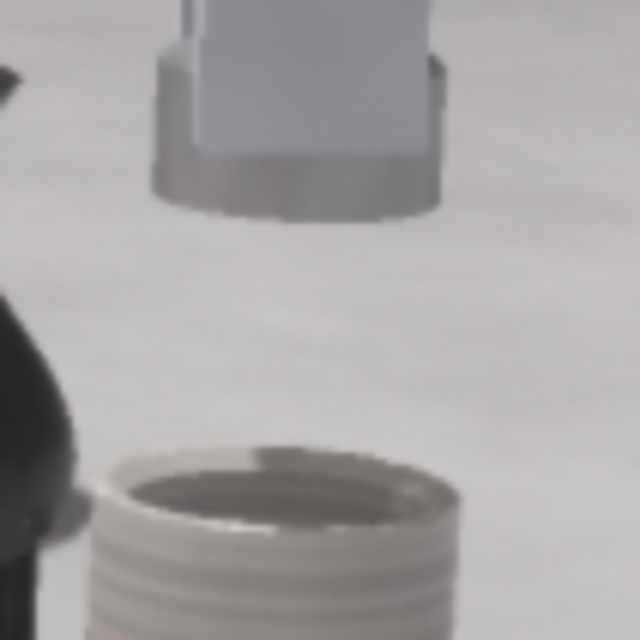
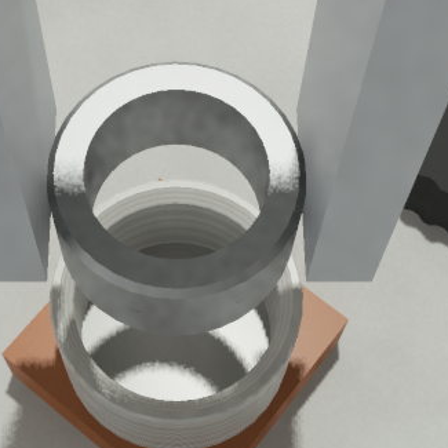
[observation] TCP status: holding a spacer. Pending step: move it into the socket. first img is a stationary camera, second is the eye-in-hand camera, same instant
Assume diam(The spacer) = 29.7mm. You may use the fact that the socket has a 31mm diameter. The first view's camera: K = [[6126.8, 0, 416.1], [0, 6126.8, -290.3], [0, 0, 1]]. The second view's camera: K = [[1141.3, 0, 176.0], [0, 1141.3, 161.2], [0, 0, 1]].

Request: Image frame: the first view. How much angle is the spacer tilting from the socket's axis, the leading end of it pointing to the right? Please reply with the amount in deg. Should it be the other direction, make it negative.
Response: 0

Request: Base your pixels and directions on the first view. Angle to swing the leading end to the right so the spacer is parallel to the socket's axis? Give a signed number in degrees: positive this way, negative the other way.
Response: 0

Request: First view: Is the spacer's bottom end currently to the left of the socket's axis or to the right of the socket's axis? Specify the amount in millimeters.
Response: 0.2 mm right

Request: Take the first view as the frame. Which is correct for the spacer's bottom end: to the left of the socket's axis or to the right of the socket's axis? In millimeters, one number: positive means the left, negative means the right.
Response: -0.2
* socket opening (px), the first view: (278, 486)
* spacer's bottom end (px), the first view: (295, 196)
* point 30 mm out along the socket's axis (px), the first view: (293, 198)
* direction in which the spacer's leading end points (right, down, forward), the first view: [-0.05, 0.99, 0.10]
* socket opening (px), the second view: (176, 294)
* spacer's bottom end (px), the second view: (176, 220)
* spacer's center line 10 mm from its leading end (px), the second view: (176, 188)
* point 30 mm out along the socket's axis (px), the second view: (176, 219)
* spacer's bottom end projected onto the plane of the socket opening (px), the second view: (176, 295)
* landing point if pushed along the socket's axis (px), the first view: (279, 486)
